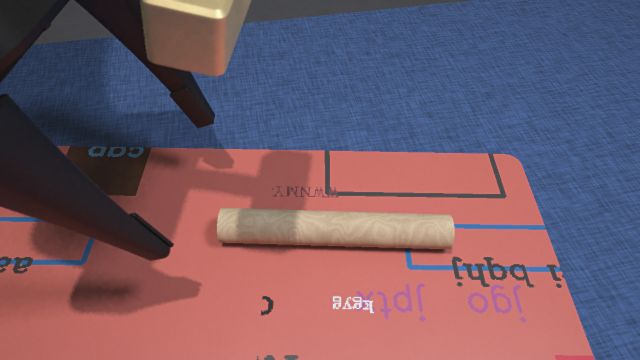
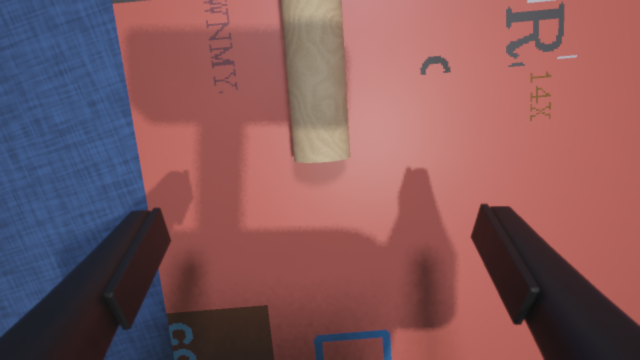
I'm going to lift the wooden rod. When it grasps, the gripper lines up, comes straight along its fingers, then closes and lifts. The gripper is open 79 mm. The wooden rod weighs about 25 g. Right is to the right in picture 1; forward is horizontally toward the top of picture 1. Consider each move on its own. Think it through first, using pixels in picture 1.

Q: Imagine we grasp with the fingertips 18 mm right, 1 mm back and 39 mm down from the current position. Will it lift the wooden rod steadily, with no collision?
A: Open fingertips: [216, 287] and [244, 172]
Their height above the table: 10 mm
Way in: clear.
The fingers overlap it by 12 mm from their tips.
Width at the pads: 19 mm
Once gripped, the pads press on it head-on.
Weight: about 25 g
Center of mass: [335, 228]
The pads can hold that.
Answer: Yes

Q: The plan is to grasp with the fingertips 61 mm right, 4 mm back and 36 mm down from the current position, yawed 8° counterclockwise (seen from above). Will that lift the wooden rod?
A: Open fingertips: [303, 174] and [309, 291]
Their height above the table: 13 mm
Way in: clear.
The fingers overlap it by 11 mm from their tips.
Width at the pads: 19 mm
Once gripped, the pads press on it about 5° from head-on.
Weight: about 25 g
Center of mass: [335, 228]
The pads can hold that.
Answer: Yes
